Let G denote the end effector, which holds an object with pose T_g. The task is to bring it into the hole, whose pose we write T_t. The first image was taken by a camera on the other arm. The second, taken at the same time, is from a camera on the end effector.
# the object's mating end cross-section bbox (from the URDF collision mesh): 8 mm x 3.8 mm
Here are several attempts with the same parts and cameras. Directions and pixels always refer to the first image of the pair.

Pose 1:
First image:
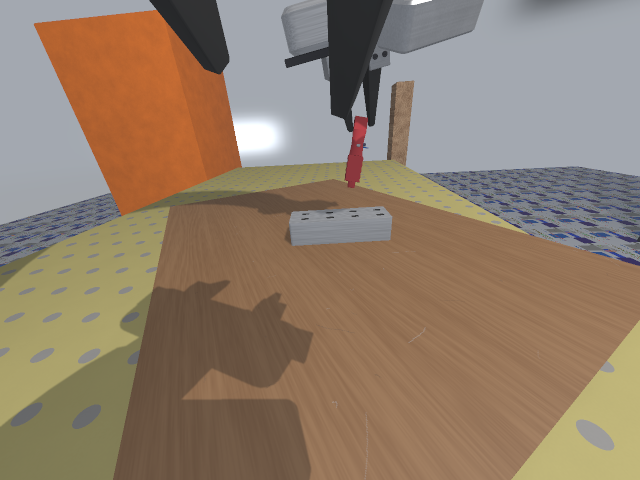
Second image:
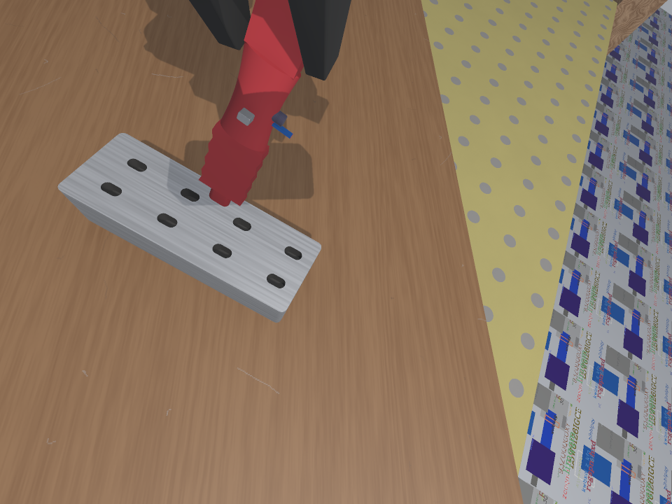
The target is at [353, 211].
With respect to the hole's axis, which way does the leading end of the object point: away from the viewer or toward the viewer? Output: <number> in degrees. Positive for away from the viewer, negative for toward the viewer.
-15
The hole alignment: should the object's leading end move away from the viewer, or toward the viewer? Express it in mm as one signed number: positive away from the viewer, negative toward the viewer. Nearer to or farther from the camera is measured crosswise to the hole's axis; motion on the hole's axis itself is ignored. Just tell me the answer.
9
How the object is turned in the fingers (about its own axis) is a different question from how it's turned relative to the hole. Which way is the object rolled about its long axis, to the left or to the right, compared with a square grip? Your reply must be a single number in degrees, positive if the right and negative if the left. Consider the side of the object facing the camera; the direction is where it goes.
5
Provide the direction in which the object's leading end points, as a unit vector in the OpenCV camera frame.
[-0.13, 0.97, 0.21]

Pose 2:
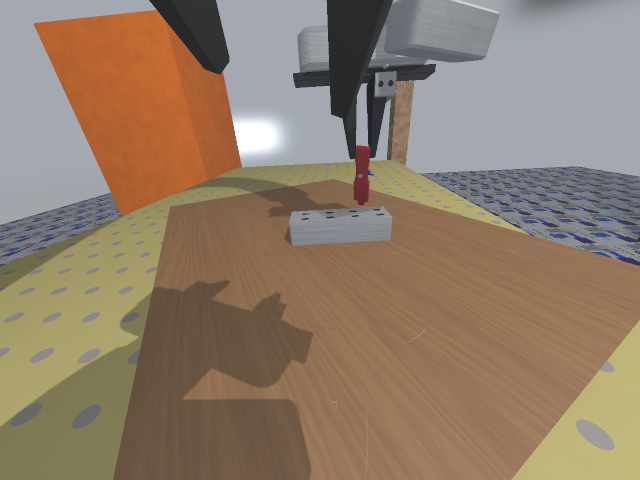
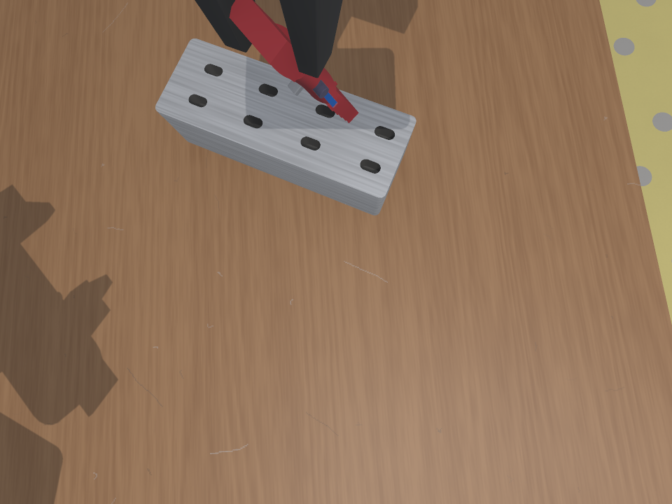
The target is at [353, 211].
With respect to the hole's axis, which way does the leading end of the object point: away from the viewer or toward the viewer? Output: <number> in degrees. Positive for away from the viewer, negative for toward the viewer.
26
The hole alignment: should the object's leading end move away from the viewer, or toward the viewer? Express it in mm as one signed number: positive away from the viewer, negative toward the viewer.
-2
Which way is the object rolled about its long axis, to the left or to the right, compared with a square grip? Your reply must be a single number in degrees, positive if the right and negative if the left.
-27
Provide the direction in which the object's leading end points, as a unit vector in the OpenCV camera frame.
[0.11, 0.62, 0.78]

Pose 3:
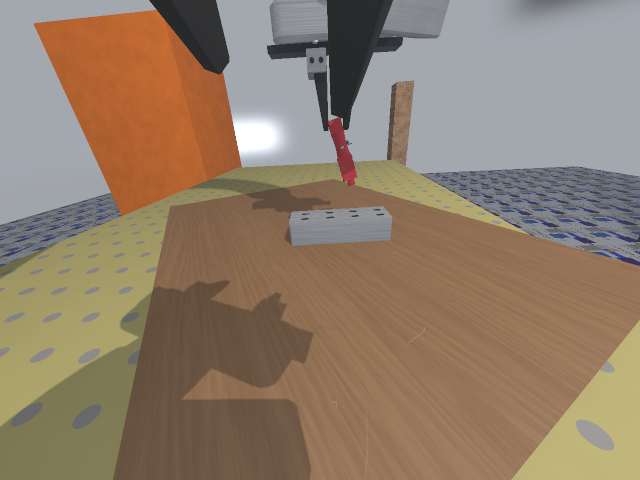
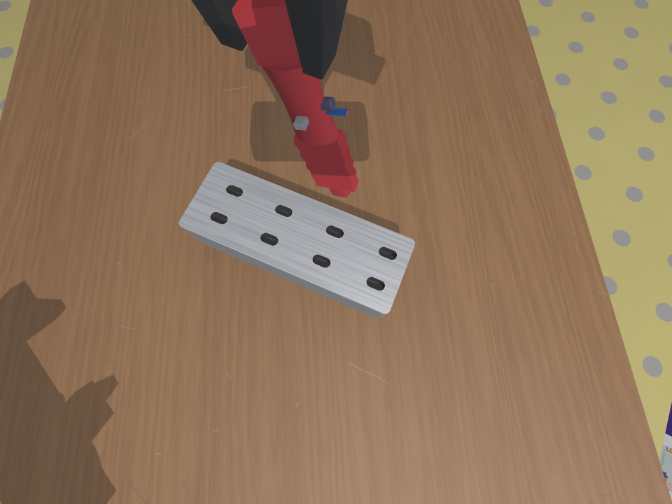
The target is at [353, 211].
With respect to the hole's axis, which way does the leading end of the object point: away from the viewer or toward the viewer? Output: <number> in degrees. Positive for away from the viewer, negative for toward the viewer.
2
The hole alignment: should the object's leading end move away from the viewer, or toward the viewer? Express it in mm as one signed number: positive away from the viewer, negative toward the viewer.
-6
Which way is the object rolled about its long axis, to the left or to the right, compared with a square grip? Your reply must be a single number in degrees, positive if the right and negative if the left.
5
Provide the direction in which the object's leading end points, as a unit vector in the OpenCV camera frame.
[0.32, 0.85, 0.42]
